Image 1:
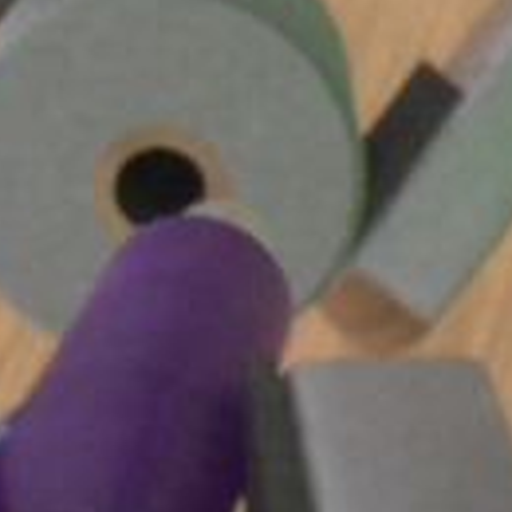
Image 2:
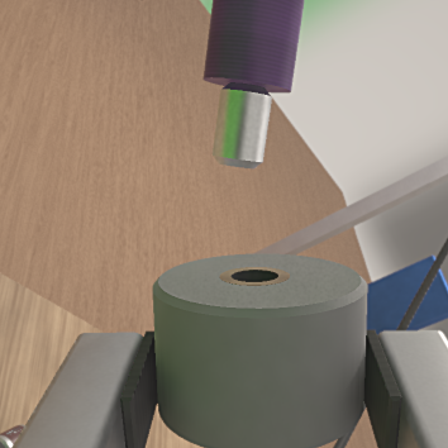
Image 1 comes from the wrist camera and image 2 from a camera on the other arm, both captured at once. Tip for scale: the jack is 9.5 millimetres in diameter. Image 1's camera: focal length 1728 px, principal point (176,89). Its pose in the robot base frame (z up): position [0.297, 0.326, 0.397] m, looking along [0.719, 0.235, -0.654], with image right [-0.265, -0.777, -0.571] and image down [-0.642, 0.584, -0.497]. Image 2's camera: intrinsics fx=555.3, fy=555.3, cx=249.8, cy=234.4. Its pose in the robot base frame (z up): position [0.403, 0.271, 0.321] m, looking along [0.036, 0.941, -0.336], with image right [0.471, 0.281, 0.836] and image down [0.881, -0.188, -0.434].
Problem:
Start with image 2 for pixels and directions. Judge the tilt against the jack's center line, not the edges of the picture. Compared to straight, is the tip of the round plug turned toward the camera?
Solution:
Yes

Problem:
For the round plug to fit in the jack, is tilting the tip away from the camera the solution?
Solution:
Yes

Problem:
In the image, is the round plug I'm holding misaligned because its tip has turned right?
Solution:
No

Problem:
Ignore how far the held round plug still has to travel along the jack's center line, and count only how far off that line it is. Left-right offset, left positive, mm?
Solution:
3.2 mm

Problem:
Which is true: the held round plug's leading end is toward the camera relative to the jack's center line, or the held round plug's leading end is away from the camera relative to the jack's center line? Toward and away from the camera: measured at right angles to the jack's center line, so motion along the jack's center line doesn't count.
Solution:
Toward
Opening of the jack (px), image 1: (159,190)
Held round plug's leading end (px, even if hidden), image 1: (223,244)
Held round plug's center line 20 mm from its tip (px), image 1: (181,337)
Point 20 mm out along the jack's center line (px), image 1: (148,276)
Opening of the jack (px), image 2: (254,275)
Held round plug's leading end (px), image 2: (236,166)
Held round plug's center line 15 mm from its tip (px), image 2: (248,79)
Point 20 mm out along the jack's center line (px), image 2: (253,174)
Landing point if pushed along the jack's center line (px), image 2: (238,286)
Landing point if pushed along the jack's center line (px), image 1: (227,152)
